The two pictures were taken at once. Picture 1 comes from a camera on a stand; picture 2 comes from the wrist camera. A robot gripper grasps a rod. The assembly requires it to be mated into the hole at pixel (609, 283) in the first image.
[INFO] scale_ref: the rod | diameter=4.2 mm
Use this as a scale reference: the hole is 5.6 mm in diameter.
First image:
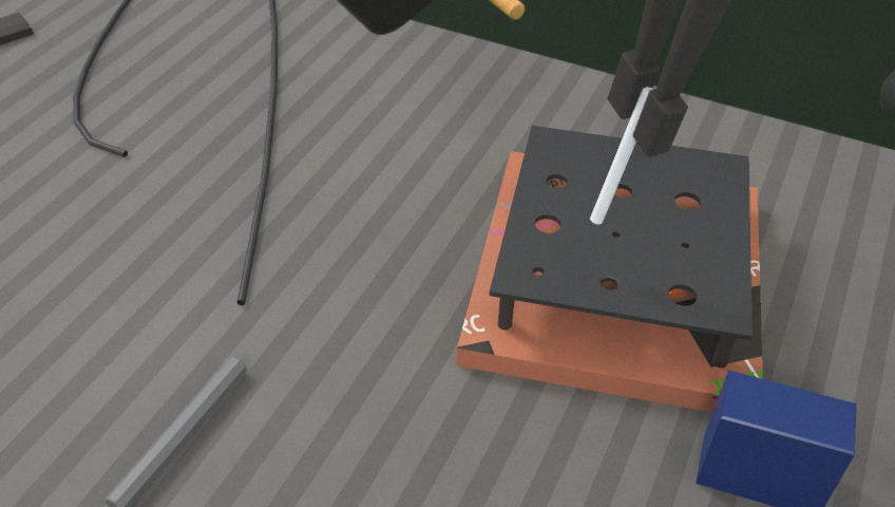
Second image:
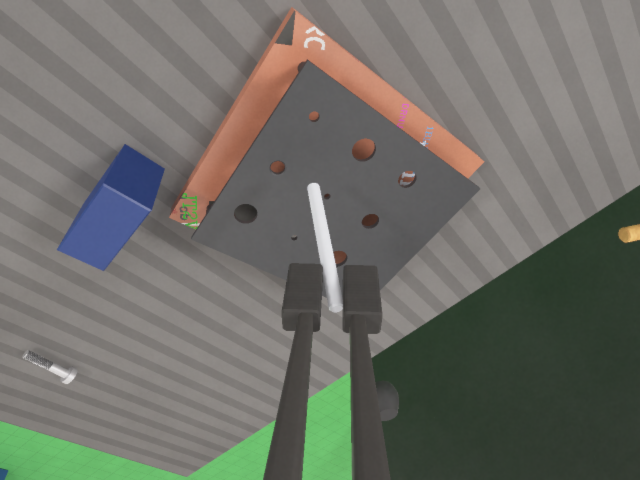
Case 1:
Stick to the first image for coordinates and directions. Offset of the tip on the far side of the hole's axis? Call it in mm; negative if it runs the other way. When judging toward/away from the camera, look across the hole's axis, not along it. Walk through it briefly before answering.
The first image: tip at (595, 221), hole at (609, 283)
The second image: tip at (313, 186), hole at (277, 168)
Let g be the gap along the axis, d the offset away from the first image's camera, and s the offset to the right in the first image
s ≈ -8.0 mm
In the first image it looks 18.7 mm out along the axis: 0.7 g + 0.71 d + 0.01 s = 18.7
In the second image it looks 11.0 mm across the axis (right is positive): 0.73 d - 0.68 s = 11.0
Solving: g = 19.1 mm, d = 7.6 mm
Answer: 7.6

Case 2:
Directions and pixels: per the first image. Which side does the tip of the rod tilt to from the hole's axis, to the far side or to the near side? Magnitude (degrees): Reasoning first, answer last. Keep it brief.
If it were straight, the rod would be seen about 48° from end-on
It's seen about 56° from end-on
Its rear end leans 56 - 48 = 8° to the far side, so its tip points to the near side
Answer: 8° to the near side

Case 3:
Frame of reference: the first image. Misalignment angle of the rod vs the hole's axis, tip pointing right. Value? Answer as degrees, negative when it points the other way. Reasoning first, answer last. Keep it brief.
Tip at (595, 221)
30 mm back along its center line: (627, 145)
If it were straight, that would be at (608, 147)
The difference has a component of 17.7 px right
At about 3.35 px/mm, that's 17.7 / 3.35 = 5.3 mm
Its rear end leans asin(5.3 / 30) = 10° that way, so its tip points left
Answer: -10
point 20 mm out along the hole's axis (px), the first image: (618, 239)
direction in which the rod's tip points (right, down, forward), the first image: [-0.22, 0.74, 0.63]
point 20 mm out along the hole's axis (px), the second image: (282, 194)
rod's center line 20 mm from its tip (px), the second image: (321, 228)
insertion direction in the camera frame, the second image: [-0.16, -0.59, 0.79]
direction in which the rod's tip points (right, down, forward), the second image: [-0.14, -0.75, 0.65]
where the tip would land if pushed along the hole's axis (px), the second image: (306, 162)
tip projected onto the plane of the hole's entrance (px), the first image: (588, 262)

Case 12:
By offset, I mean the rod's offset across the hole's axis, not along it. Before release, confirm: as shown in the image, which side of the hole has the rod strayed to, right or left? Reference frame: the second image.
Right

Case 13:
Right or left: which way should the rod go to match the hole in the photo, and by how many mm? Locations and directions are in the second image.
Left, 11.0 mm

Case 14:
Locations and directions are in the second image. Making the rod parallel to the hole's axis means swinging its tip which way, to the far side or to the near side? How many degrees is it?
12° to the far side

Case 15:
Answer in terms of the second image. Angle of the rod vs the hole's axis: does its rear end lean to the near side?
no
